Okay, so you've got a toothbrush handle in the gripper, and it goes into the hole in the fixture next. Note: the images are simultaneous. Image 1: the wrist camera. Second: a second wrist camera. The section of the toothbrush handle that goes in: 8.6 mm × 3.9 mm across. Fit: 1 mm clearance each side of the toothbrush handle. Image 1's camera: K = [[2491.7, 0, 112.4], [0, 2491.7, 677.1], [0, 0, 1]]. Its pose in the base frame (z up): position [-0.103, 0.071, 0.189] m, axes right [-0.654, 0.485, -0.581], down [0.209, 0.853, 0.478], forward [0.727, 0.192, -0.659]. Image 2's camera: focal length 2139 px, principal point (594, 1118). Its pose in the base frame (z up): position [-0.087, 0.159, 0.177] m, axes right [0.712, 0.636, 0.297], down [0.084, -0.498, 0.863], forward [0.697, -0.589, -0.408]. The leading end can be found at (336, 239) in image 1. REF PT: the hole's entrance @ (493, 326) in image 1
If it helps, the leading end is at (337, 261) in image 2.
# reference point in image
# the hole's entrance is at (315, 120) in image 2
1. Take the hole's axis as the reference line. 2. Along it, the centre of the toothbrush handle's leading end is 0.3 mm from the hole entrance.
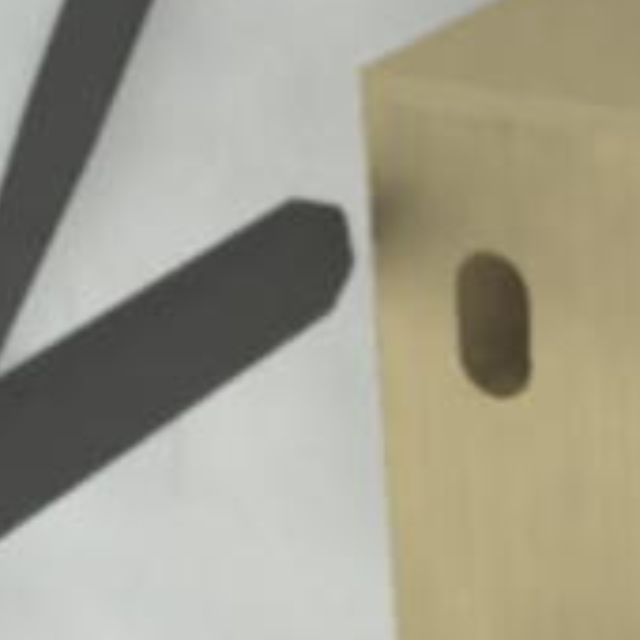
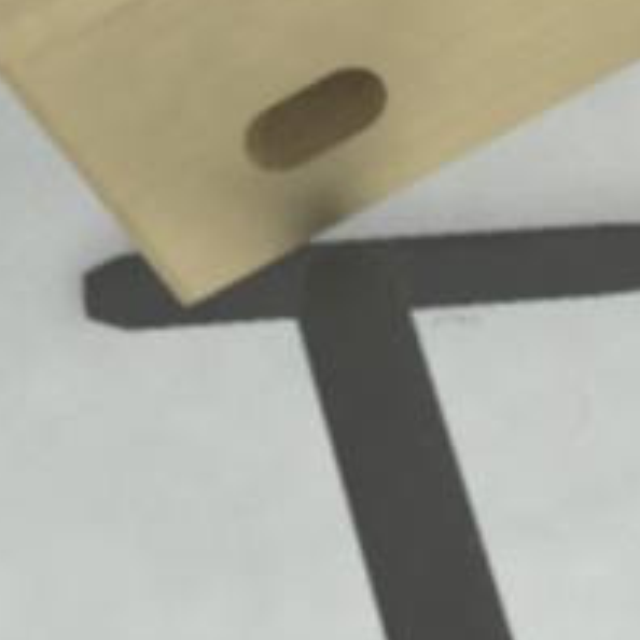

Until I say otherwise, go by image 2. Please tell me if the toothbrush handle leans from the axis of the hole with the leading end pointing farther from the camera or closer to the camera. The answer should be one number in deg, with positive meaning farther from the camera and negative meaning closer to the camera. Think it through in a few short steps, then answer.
Leading end at (337, 261)
30 mm back along its center line: (429, 573)
If it were straight, that would be at (462, 592)
The difference has a component of 27.1 px closer to the camera
At about 8.2 px/mm, that's 27.1 / 8.2 = 3.3 mm
Its back end leans asin(3.3 / 30) = 6° that way, so its leading end points farther from the camera
Final answer: 6
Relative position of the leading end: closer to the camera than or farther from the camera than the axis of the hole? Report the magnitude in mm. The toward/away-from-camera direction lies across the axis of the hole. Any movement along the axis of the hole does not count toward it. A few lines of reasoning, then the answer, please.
Image 2: leading end at (337, 261), hole at (315, 120)
Image 1: leading end at (336, 239), hole at (493, 326)
Let g be the gap along the axis, d the offset away from image 2's camera, and s the offset to the right in image 2
s ≈ -2.1 mm
In image 2 it looks 9.2 mm out along the axis: 0.72 g + 0.7 d + 0.01 s = 9.2
In image 1 it looks -10.8 mm across the axis (down is positive): -0.73 d + 0.69 s = -10.8
Solving: g = 0.4 mm, d = 12.8 mm
Final answer: 12.8 mm farther
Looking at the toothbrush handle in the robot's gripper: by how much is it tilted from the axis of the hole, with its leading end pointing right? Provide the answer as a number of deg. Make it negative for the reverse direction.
3
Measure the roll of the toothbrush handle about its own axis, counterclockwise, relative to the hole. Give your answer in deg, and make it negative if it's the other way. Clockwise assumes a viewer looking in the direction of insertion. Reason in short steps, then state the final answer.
Across its leading end, its midline runs from (308, 279) to (365, 242)
Matched to the hole, that would run from (306, 276) to (368, 246)
So it's rolled about 8° counterclockwise
Final answer: 8
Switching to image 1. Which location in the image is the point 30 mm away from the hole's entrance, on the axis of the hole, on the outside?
(205, 512)
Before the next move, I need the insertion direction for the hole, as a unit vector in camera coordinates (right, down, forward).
[0.66, -0.45, 0.60]
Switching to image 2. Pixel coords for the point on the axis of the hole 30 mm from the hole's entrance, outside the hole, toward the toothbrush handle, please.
(451, 471)
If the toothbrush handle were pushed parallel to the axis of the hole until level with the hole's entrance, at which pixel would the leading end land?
(335, 258)
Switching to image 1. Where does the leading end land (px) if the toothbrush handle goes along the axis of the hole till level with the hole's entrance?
(339, 237)
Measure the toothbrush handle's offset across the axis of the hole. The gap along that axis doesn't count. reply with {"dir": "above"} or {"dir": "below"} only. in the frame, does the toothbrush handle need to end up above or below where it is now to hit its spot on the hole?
{"dir": "below"}
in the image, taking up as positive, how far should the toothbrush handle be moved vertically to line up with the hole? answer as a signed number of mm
-10.5 mm
